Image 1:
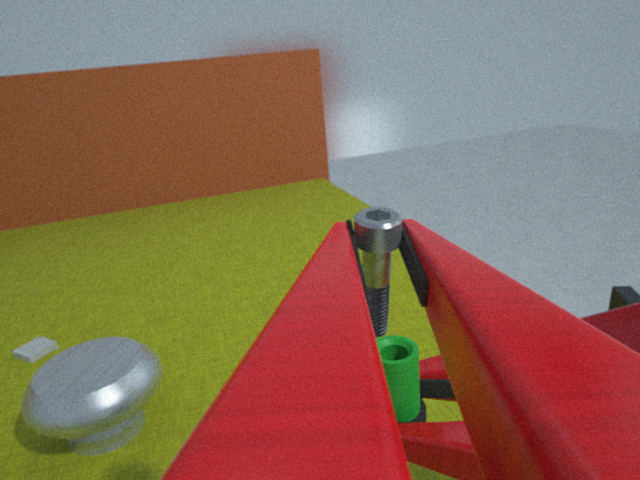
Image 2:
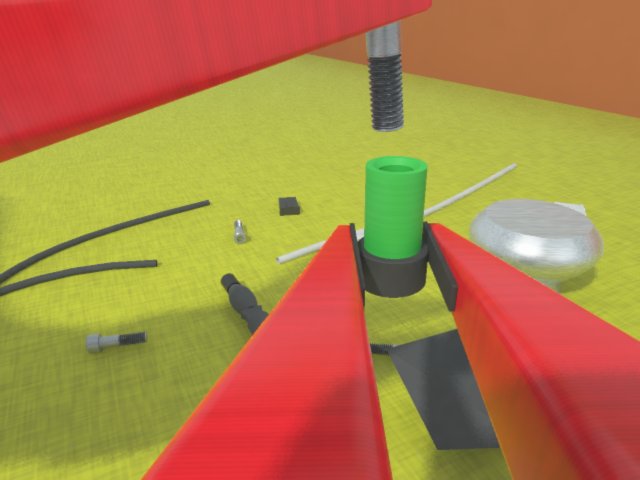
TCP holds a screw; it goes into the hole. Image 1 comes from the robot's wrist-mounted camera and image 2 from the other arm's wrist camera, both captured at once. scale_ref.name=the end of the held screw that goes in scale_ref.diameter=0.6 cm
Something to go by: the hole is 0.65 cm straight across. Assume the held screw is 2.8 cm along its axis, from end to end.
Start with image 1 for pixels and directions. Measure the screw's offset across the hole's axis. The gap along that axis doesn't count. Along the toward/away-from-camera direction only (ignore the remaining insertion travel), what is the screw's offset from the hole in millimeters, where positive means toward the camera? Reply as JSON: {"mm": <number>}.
{"mm": 1}

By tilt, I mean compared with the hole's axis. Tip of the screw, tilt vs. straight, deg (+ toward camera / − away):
-6°

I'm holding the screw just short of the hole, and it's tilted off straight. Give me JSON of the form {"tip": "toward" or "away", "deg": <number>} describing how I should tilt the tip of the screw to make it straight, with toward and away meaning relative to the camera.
{"tip": "toward", "deg": 6}

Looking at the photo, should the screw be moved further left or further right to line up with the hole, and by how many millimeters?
Further right, 4 mm

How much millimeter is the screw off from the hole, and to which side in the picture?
4 mm to the left
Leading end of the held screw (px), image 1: (374, 329)
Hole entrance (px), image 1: (393, 348)
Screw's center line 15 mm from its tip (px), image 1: (376, 271)
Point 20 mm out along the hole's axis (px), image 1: (390, 268)
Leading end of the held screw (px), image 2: (387, 127)
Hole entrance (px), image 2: (396, 164)
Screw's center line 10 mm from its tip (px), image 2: (385, 70)
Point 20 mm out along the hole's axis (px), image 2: (402, 44)
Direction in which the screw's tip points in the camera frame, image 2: [0.12, 0.85, 0.51]
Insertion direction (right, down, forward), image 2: [0.02, 0.90, 0.44]
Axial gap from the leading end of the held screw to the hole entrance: 6 mm
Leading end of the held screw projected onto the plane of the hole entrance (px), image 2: (386, 158)
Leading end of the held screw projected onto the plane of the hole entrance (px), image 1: (375, 352)

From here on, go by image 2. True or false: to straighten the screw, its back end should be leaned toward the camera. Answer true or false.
false

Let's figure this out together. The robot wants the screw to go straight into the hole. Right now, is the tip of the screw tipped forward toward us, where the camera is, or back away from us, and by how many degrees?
Back away from us, 5 degrees.
